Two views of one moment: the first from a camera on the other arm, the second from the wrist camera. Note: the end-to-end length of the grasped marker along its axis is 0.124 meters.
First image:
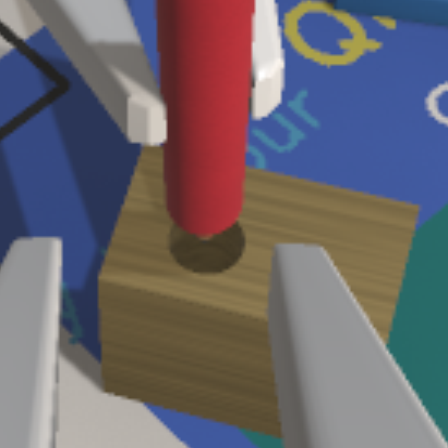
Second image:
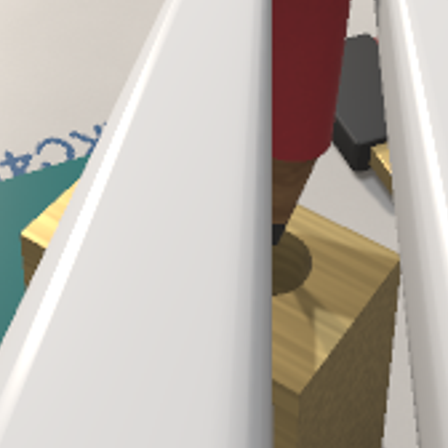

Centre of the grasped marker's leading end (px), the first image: [203, 239]
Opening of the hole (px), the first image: [206, 241]
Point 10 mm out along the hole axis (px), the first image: [208, 207]
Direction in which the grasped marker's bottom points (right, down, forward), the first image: [0.10, 0.36, 0.93]
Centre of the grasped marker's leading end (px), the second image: [273, 242]
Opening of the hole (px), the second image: [267, 260]
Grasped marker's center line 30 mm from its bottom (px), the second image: [299, 43]
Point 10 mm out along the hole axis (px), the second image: [269, 205]
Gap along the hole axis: 2 mm
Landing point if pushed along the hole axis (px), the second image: [273, 255]
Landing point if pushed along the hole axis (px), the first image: [203, 247]
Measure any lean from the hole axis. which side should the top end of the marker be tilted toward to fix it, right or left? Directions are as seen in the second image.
left
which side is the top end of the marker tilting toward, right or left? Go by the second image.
right
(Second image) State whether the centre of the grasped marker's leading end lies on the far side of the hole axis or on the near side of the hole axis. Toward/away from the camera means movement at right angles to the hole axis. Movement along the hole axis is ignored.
Far side
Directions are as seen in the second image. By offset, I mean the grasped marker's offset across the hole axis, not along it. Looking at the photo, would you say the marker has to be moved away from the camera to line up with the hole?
No
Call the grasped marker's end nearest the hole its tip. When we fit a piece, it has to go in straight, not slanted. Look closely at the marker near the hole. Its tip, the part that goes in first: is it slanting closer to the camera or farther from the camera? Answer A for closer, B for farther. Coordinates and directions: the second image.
A
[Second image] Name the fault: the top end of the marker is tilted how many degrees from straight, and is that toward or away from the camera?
10 degrees away from the camera
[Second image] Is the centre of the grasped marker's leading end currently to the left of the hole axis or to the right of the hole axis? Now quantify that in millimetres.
Right, 1 mm
